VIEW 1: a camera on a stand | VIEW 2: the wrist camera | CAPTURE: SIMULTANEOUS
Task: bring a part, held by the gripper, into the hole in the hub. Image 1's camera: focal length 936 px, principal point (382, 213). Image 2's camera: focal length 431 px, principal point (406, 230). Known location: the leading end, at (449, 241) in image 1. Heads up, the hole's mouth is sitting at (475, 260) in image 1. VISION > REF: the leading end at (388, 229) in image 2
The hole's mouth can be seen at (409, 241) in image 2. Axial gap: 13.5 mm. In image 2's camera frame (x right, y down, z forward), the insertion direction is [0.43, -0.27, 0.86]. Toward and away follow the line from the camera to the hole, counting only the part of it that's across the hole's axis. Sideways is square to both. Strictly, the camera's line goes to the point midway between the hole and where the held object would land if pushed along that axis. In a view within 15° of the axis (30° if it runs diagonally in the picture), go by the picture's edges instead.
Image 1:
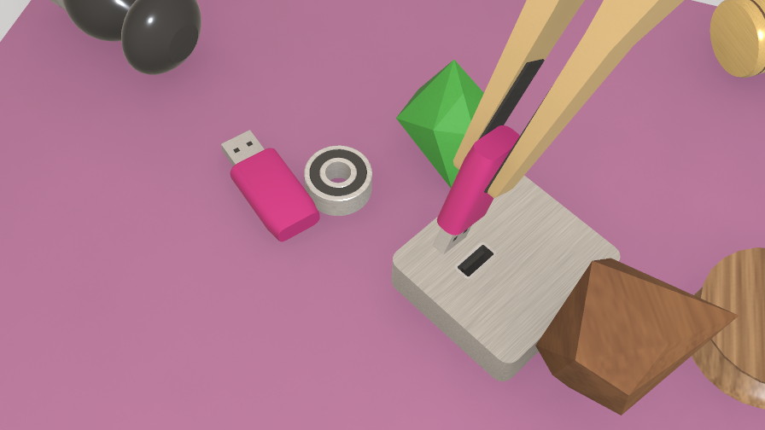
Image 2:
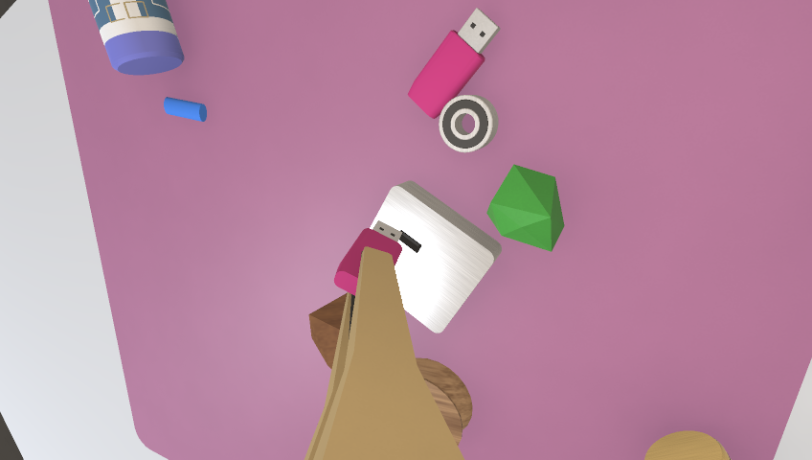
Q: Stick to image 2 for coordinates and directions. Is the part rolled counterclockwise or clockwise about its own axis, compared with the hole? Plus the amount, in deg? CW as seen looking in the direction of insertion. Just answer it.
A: Counterclockwise, 2.4°
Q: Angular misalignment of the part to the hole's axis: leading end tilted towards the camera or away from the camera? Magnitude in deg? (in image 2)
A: Away, 3.8°
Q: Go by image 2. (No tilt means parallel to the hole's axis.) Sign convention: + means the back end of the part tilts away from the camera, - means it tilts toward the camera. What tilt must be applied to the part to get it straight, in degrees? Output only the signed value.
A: +3.8
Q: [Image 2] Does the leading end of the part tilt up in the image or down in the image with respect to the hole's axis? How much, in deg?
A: Up, 15.5°
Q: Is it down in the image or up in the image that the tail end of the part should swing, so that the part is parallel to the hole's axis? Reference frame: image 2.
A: Up
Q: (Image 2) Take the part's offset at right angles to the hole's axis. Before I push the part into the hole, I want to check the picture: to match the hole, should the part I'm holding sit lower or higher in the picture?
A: lower
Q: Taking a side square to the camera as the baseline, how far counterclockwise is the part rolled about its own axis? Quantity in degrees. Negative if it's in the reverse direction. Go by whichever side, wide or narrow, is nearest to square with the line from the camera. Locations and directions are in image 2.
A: 3.3
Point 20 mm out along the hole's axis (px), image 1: (482, 228)
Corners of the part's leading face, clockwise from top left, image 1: (432, 246), (455, 228), (466, 237), (442, 255)
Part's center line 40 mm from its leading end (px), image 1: (492, 152)
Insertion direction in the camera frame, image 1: [-0.02, 0.54, 0.84]
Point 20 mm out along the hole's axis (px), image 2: (389, 255)
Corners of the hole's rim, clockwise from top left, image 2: (401, 229), (422, 245), (417, 253), (396, 237)
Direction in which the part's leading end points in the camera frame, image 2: [0.23, -0.45, 0.86]
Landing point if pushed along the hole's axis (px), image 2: (402, 222)
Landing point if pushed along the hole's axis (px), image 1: (445, 263)
